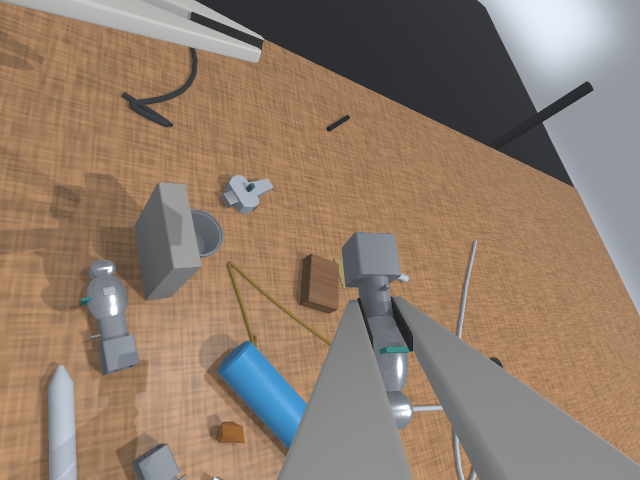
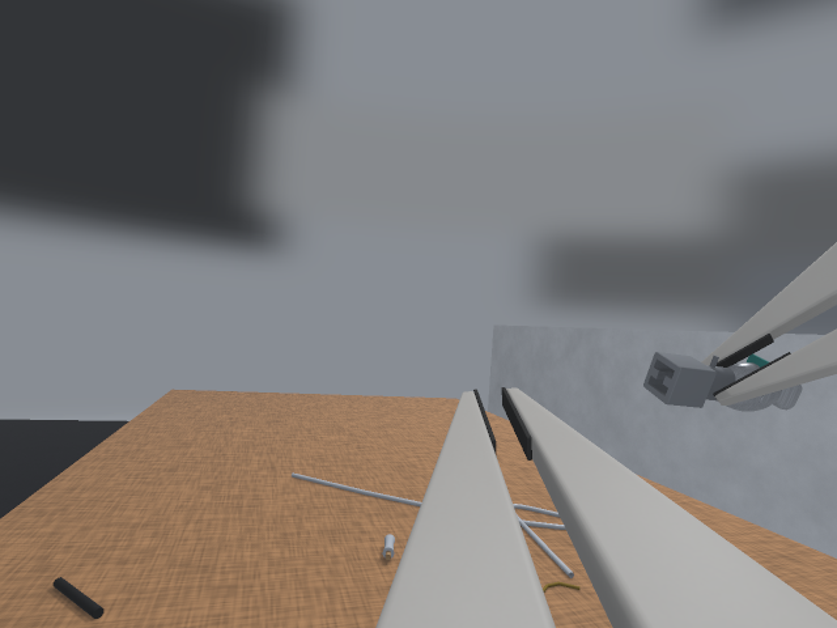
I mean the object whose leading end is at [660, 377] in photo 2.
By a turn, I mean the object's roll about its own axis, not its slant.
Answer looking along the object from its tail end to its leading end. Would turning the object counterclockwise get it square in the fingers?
yes
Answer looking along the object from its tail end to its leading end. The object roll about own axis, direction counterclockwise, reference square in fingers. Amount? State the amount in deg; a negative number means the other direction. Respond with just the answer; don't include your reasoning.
-18
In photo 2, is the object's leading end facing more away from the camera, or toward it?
toward
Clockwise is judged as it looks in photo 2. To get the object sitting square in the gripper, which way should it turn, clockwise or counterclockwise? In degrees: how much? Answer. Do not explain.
clockwise, 18°
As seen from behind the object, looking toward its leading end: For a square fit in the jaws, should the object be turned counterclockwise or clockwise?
counterclockwise
